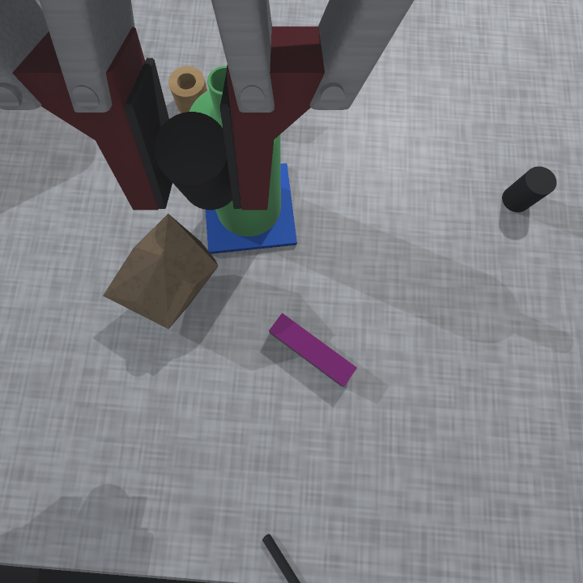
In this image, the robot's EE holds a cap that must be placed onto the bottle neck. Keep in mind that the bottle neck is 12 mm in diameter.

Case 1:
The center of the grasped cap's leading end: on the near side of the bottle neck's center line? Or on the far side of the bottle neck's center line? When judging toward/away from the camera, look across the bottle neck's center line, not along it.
near side
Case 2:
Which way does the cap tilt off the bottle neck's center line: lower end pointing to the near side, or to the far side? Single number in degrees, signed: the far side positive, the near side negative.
10.5
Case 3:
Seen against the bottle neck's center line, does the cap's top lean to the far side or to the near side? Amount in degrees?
near side, 10.5°
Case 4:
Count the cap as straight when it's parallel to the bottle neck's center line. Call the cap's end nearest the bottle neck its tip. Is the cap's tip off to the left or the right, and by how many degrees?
The right, 2.8°
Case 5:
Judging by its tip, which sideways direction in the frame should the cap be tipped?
Left
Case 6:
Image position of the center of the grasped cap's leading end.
(210, 181)
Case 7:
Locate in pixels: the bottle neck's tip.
(224, 80)
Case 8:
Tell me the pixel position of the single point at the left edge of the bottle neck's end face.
(207, 83)
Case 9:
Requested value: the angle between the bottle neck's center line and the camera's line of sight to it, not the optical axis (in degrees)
42.1°
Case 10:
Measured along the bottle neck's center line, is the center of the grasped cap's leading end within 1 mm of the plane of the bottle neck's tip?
no
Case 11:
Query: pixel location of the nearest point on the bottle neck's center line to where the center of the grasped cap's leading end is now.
(219, 53)
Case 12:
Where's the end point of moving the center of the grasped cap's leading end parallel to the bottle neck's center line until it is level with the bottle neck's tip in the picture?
(217, 198)
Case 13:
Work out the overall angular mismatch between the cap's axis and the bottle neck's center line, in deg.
10.9°
